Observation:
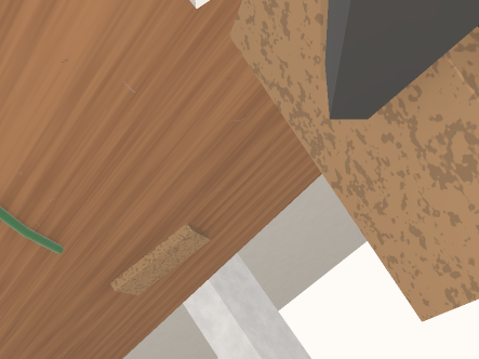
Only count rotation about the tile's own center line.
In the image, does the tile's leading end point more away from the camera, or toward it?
Away
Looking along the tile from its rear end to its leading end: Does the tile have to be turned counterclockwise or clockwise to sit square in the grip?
Clockwise
